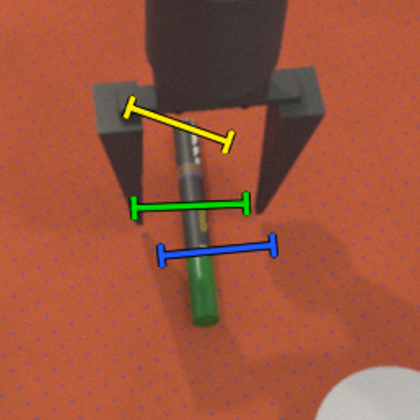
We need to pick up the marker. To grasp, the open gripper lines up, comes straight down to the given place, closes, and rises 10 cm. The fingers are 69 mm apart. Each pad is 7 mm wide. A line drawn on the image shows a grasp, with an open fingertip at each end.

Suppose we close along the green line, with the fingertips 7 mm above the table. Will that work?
Yes
